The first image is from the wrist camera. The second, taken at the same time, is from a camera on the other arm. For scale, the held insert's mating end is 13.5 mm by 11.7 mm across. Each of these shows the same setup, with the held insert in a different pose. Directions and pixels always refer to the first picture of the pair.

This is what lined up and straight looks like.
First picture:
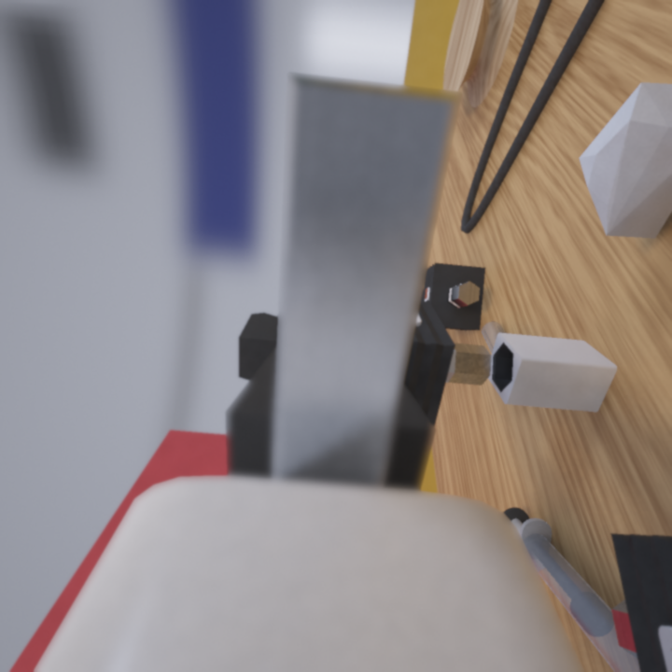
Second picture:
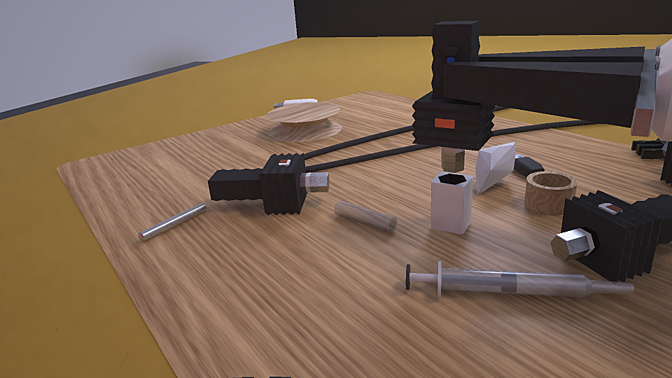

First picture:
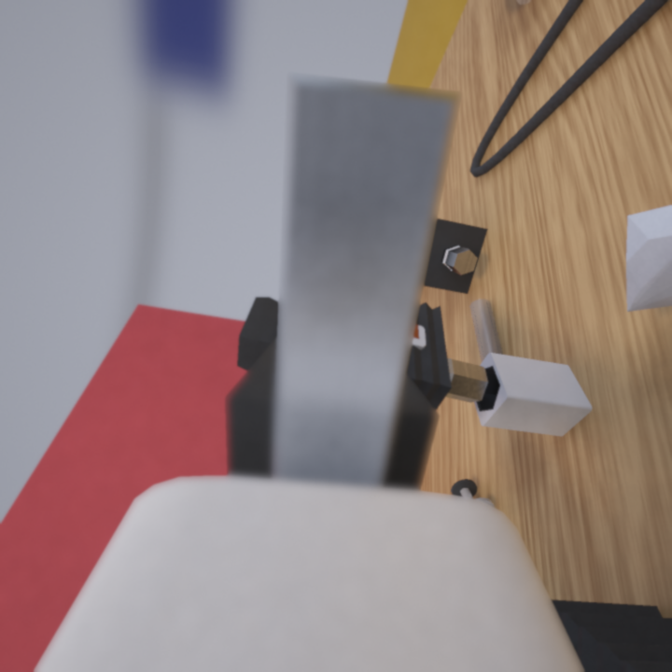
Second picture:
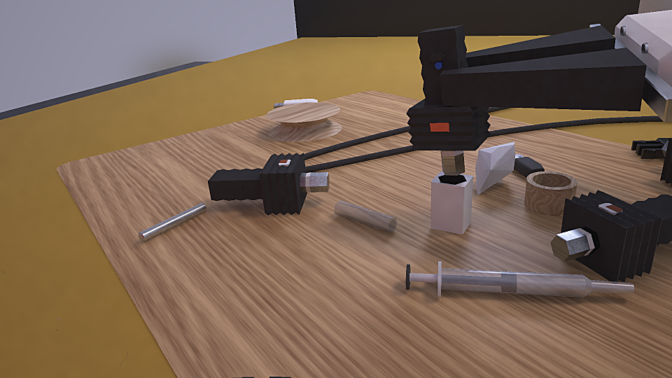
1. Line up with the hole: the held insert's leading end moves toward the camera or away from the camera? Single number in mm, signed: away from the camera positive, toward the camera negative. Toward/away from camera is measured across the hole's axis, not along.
+1.4
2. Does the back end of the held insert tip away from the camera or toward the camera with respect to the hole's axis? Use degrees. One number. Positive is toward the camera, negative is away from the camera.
-4
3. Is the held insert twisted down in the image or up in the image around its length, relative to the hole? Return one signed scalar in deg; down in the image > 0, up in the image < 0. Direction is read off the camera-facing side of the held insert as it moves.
0
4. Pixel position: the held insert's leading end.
[478, 385]
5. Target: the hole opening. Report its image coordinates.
[486, 388]
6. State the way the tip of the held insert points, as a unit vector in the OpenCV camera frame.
[0.97, 0.23, 0.06]

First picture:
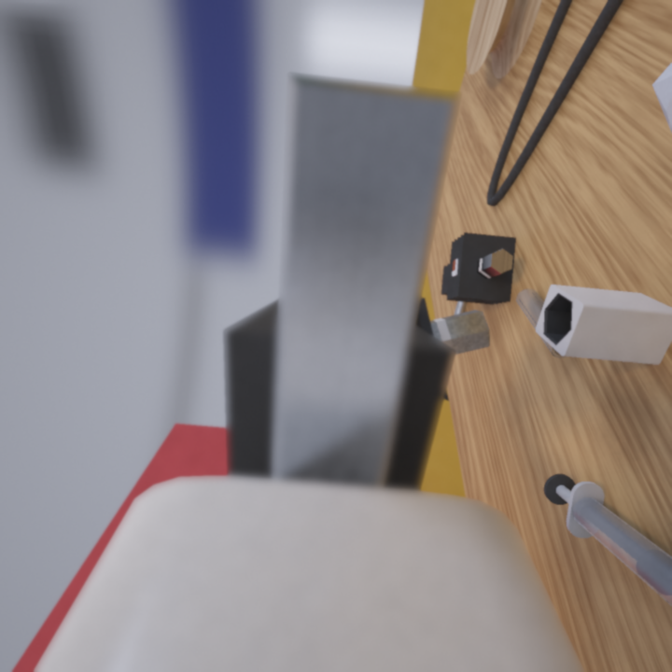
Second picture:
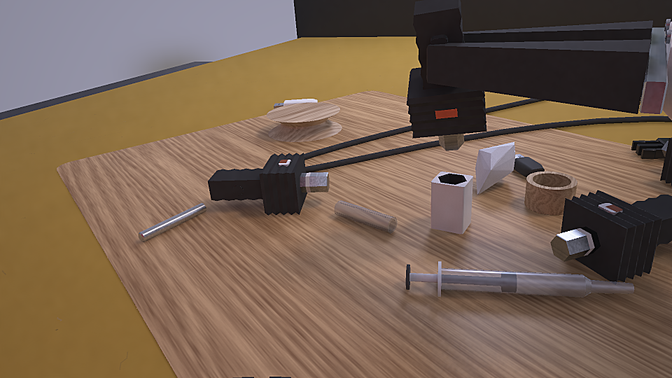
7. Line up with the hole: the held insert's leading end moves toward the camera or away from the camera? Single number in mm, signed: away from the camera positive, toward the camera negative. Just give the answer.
-0.9
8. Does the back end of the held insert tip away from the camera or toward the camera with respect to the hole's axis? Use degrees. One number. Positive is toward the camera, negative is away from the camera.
-7
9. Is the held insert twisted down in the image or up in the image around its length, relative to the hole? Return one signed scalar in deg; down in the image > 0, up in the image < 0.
-18
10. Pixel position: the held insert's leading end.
[483, 327]
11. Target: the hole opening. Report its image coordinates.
[557, 318]
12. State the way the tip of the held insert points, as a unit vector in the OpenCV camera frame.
[0.96, -0.24, -0.11]

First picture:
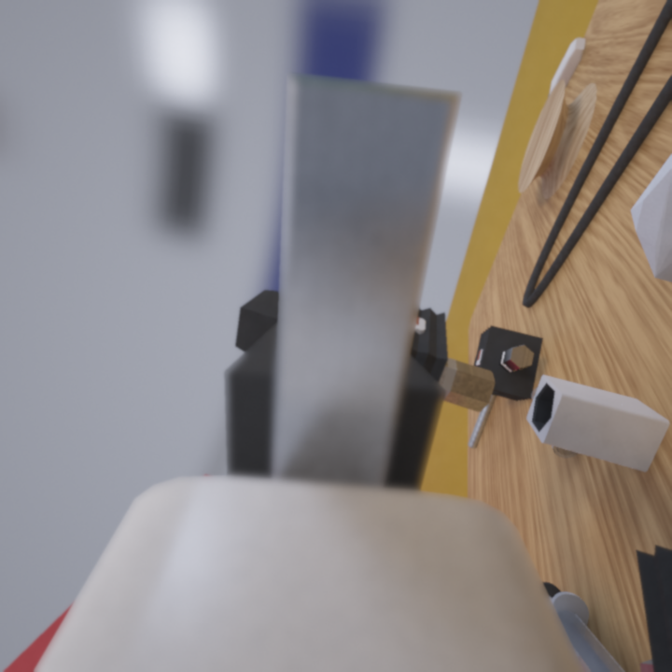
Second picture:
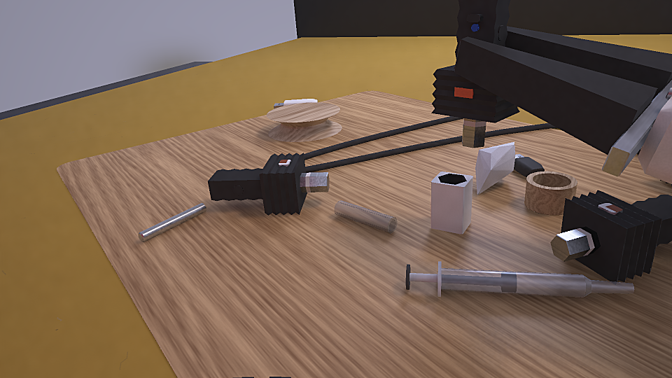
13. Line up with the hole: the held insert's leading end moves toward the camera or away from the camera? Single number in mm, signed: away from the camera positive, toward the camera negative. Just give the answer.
+10.7
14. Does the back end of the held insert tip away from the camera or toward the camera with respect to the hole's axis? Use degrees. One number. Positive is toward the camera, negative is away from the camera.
+2
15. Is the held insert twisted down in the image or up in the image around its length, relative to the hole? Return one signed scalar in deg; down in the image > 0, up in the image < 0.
+11
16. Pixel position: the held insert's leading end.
[486, 392]
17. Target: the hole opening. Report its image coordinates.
[542, 407]
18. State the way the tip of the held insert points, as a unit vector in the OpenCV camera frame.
[0.95, 0.30, -0.11]

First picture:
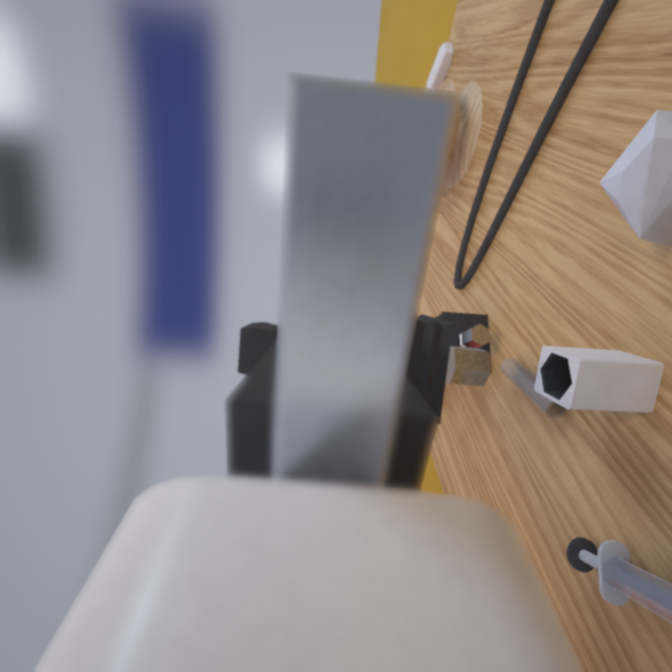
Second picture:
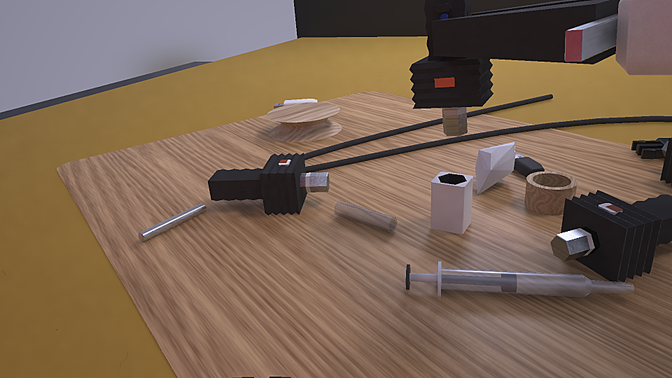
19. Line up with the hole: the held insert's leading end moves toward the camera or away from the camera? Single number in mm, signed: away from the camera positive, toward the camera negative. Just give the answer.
+1.0
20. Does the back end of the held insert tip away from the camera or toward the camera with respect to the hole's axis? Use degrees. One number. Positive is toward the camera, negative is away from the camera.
-5
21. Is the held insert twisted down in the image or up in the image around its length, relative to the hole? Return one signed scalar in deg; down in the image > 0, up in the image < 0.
-4
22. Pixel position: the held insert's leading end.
[483, 367]
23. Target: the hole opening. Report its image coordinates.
[555, 375]
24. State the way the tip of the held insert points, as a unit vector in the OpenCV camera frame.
[1.00, 0.09, 0.03]
